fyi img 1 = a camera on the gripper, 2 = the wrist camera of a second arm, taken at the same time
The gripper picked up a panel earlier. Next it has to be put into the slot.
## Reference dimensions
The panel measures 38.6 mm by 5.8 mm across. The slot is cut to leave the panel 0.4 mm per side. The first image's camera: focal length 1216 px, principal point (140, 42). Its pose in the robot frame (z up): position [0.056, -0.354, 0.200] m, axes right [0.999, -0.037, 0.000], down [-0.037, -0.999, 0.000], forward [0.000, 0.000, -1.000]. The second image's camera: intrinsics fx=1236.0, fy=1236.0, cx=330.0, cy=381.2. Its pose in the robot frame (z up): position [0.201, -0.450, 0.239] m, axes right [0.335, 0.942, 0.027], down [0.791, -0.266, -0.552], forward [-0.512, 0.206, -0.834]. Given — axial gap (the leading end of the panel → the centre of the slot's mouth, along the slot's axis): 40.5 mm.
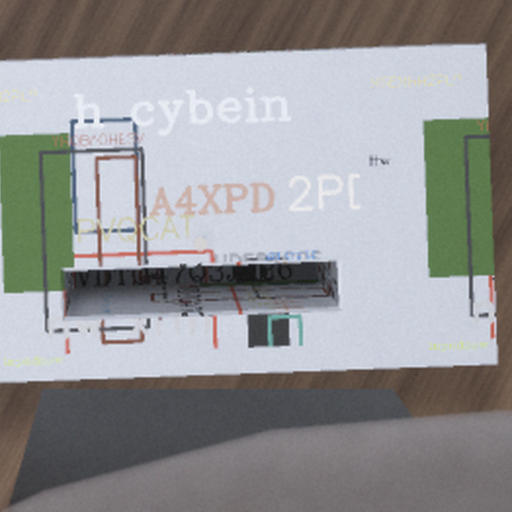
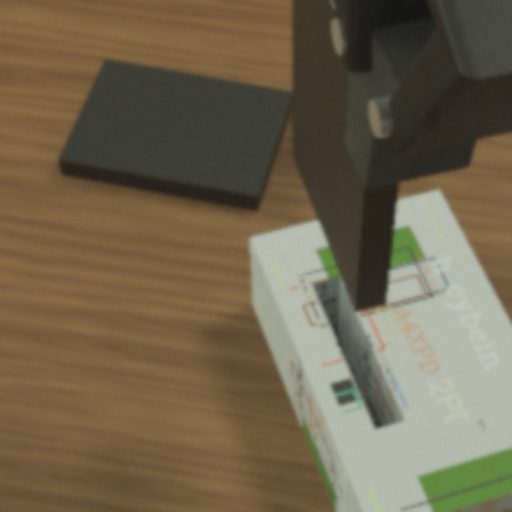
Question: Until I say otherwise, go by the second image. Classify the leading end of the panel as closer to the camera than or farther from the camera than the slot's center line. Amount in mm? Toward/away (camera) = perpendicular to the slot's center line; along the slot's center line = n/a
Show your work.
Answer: Leading end at (337, 228), slot at (357, 348)
Gap along the axis ≈ 40.5 mm
Pushed straight in, it lands at (331, 353)
Its miss has a component of 6.6 px closer to the camera
Scale that way ≈ 3.88 px/mm
Offset = 6.6 / 3.88 = 1.7 mm
Final answer: 1.7 mm closer

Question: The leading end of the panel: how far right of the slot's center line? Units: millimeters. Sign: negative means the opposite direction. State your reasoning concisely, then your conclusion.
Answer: Leading end at (337, 228), slot at (357, 348)
Gap along the axis ≈ 40.5 mm
Pushed straight in, it lands at (331, 353)
Its miss has a component of 25.3 px left
Scale that way ≈ 4.73 px/mm
Offset = 25.3 / 4.73 = 5.3 mm
Final answer: -5.3

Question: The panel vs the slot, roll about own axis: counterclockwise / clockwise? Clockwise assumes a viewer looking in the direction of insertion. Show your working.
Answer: Across its leading end, its midline runs from (322, 231) to (352, 225)
Matched to the slot, that would run from (322, 232) to (352, 224)
So it's rolled about 2° clockwise
Final answer: Clockwise

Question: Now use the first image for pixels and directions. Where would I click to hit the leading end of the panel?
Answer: (217, 414)

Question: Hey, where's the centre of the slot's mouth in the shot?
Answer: (201, 289)

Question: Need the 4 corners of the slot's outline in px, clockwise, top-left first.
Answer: (64, 271), (337, 261), (339, 307), (65, 317)

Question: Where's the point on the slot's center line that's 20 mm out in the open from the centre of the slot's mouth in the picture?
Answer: (209, 321)

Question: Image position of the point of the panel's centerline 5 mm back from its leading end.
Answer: (220, 429)

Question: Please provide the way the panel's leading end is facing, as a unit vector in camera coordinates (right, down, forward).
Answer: [0.00, 0.00, 1.00]

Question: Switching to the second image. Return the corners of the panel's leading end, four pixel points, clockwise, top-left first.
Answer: (292, 157), (321, 151), (386, 305), (355, 312)

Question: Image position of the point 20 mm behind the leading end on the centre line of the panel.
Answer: (341, 151)

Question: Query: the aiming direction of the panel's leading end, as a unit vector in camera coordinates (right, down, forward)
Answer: [-0.03, 0.55, 0.83]

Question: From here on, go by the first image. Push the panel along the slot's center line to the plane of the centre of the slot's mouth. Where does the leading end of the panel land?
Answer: (199, 328)
